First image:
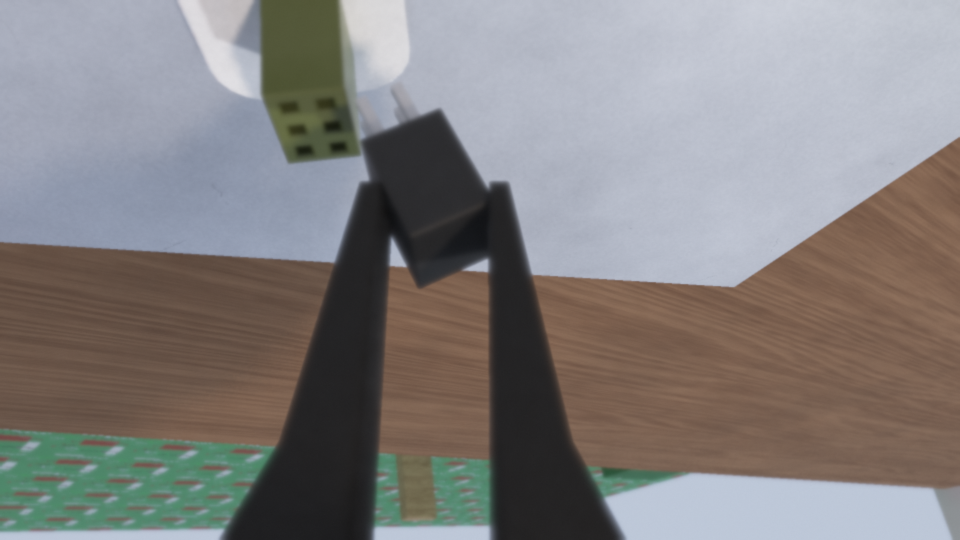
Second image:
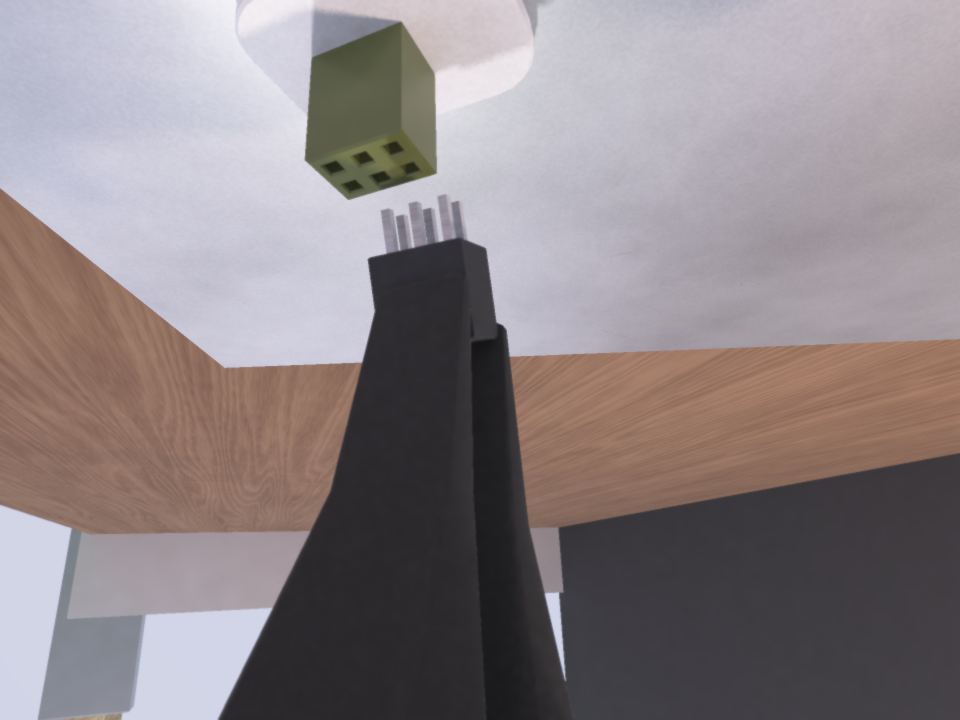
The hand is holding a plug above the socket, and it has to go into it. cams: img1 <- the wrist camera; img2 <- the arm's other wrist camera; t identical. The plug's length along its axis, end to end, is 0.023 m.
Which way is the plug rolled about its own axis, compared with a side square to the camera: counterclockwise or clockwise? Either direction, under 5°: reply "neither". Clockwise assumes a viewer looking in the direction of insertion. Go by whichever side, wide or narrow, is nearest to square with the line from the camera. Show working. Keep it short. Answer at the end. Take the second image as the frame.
Across its leading end, its midline runs from [390, 214] to [454, 198]
Square to the camera, that would run from [386, 210] to [457, 202]
So it's rolled about 24° counterclockwise
So: Counterclockwise

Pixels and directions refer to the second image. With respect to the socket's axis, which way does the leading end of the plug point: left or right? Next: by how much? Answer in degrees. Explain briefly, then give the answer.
Leading end at [421, 206]
10 mm back along its center line: [430, 267]
If it were straight, that would be at [422, 260]
The difference has a component of 8.8 px right
At about 6.26 px/mm, that's 8.8 / 6.26 = 1.4 mm
Its tail end leans asin(1.4 / 10) = 8° that way, so its leading end points left
So: Left, 8°

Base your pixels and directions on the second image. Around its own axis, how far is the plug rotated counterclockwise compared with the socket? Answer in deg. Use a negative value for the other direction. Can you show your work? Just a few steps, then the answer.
Across its leading end, its midline runs from [390, 214] to [454, 198]
Matched to the socket, that would run from [390, 214] to [454, 198]
So it's rolled about 0°
So: 0

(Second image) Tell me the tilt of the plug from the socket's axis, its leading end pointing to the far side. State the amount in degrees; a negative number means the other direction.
-18

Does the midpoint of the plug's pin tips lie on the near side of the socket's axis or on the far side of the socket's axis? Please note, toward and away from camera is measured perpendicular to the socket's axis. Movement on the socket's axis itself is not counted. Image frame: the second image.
Far side

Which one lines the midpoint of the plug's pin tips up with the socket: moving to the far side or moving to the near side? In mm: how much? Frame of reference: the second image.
Near side, 7.2 mm

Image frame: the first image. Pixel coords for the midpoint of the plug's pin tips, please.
[382, 116]

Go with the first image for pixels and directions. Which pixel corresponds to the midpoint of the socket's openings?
[314, 129]

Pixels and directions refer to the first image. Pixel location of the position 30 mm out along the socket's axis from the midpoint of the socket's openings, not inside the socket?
[322, 321]

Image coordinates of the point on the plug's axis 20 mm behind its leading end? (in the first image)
[444, 230]

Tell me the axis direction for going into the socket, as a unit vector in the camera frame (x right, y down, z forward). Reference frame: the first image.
[-0.13, -0.89, 0.43]

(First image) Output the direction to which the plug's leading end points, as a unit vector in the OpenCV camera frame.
[-0.45, -0.82, 0.36]

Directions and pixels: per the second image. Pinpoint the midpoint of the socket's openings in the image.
[372, 169]

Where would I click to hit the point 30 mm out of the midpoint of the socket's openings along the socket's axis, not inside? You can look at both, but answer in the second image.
[367, 355]

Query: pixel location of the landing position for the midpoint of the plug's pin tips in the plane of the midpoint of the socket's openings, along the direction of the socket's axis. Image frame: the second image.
[421, 199]

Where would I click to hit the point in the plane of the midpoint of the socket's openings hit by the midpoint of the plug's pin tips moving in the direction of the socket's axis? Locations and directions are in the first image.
[382, 108]
